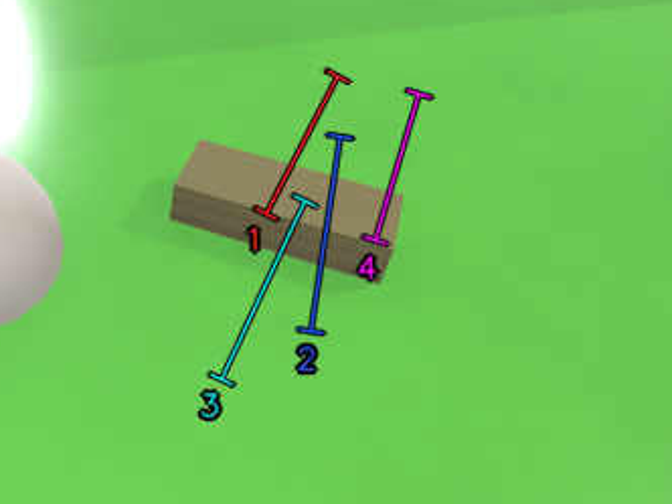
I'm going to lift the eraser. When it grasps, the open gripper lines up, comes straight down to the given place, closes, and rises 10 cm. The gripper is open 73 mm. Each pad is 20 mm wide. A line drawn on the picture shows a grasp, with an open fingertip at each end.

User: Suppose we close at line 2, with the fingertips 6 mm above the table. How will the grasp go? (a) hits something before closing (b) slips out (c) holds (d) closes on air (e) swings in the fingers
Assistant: c
